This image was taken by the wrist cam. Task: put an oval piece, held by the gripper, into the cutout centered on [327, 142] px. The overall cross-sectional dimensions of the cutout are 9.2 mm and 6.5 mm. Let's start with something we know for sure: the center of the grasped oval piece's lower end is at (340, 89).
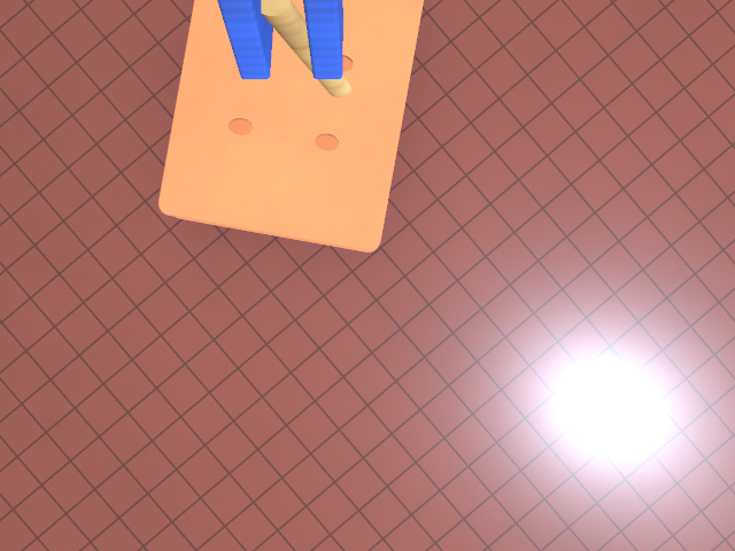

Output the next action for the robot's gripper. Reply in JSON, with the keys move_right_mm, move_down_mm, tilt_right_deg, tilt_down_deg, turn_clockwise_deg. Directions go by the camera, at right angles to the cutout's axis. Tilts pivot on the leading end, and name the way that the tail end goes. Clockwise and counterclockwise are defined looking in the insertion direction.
{"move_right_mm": -6.3, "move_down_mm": 9.8, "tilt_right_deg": 13, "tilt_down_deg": 3, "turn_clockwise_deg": 10}
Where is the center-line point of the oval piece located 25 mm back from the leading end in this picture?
(316, 59)
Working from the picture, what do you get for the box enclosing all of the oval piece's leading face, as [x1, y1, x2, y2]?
[328, 81, 352, 97]
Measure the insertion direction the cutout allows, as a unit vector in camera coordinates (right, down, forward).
[-0.01, 0.00, 1.00]
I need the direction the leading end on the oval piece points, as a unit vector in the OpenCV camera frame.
[0.22, 0.04, 0.97]
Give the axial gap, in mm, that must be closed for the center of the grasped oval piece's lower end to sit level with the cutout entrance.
Unclear from nearly end-on: probably 30 to 54 mm. A look from the side would settle it.
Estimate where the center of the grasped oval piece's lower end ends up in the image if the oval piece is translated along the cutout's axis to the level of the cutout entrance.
(343, 116)
